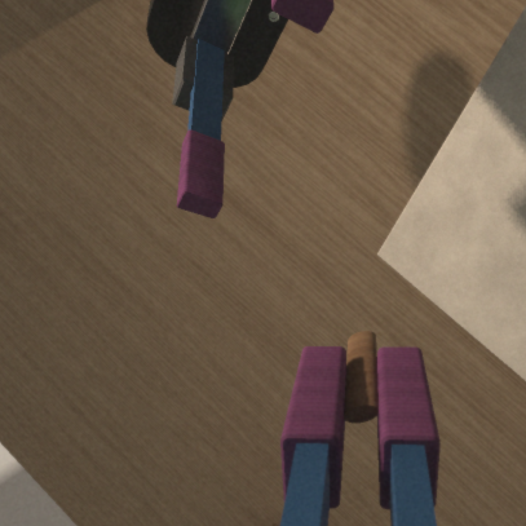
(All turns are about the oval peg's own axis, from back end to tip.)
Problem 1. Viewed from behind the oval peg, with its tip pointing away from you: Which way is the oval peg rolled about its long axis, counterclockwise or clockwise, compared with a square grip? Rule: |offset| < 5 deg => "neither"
counterclockwise

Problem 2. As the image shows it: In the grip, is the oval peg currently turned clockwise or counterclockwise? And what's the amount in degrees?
counterclockwise, 17 deg

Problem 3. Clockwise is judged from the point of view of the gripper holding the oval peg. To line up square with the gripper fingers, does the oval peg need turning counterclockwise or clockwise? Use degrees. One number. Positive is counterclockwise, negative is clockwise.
-17

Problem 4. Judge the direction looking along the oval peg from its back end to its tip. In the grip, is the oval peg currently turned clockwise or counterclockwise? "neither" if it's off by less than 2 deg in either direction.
counterclockwise
